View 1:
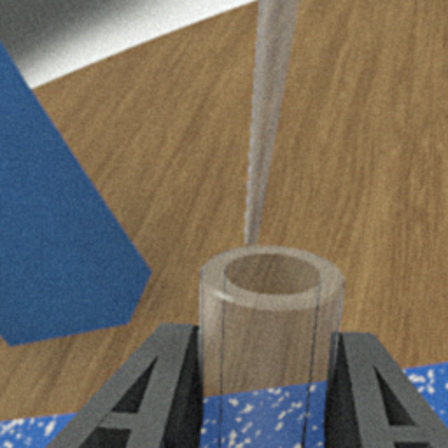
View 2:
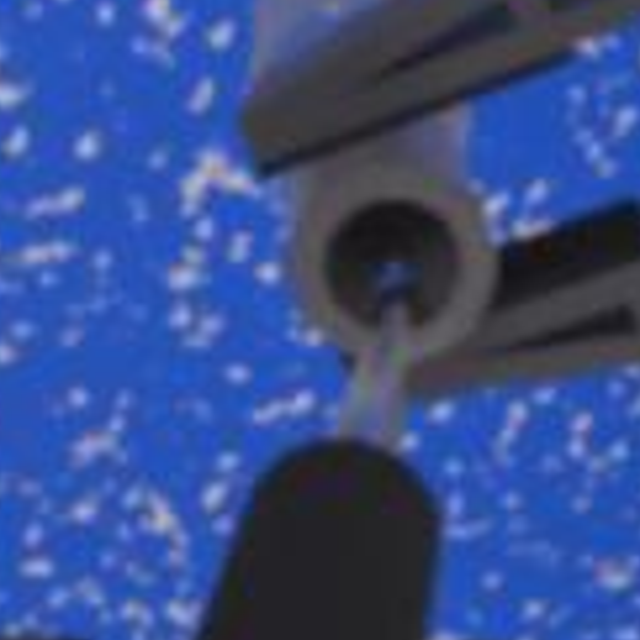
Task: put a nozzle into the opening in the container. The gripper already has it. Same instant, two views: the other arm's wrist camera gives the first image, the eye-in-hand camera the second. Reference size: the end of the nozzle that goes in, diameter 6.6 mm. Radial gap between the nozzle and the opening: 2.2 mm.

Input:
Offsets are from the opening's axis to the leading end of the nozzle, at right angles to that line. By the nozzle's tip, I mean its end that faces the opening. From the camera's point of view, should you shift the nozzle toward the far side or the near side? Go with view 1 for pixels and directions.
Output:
The near side
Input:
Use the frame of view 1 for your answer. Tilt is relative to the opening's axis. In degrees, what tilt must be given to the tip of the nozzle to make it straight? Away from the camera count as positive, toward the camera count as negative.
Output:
+6°
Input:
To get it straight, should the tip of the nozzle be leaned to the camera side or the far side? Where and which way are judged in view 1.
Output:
Lean it 6° to the far side.
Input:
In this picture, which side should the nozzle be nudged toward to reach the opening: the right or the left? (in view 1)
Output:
It should be nudged toward the right.
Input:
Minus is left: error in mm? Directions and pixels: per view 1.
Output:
-2.7 mm
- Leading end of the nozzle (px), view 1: (250, 243)
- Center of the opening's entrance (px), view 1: (272, 273)
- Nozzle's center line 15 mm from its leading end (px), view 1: (265, 111)
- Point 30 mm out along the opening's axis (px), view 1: (292, 3)
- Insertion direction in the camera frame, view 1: [-0.07, 0.89, 0.44]
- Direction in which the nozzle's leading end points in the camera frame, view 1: [-0.13, 0.93, 0.34]
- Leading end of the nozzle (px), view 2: (398, 310)
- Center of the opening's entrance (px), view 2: (392, 265)
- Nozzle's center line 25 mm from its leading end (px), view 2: (374, 404)
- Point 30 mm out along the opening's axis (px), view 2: (415, 376)
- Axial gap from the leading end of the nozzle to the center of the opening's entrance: 3.1 mm
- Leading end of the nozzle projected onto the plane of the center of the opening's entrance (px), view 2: (396, 300)
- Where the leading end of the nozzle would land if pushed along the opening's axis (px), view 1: (249, 268)
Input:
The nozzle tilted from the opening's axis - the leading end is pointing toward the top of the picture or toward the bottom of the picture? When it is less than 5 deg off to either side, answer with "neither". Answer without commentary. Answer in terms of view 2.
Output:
neither
